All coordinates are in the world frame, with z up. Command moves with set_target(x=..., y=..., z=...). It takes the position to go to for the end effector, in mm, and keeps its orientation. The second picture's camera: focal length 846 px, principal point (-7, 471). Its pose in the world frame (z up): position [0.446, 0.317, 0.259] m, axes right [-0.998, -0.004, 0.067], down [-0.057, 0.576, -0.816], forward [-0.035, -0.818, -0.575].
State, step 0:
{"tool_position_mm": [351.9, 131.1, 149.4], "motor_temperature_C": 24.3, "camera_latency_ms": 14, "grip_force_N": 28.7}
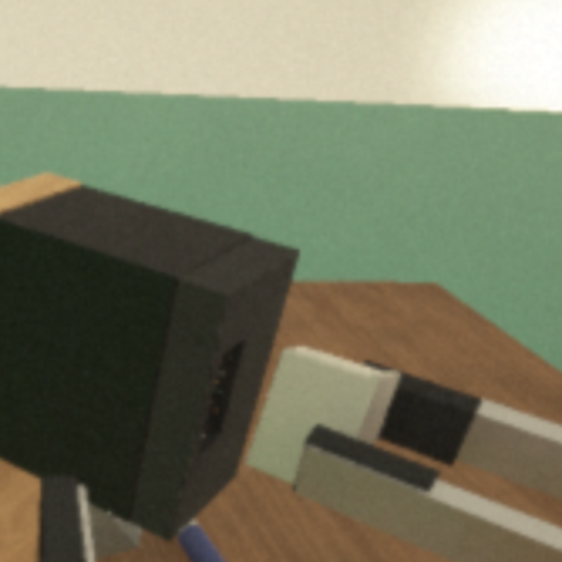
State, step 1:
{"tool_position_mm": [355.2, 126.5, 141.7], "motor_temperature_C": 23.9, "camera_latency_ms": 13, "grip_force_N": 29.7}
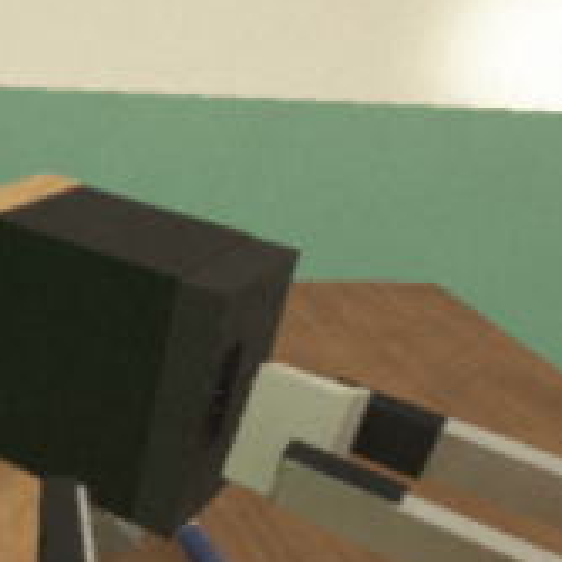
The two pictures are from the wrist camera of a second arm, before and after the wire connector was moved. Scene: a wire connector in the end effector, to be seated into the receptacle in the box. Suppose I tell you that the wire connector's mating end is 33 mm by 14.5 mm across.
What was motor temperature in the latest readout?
23.9 C
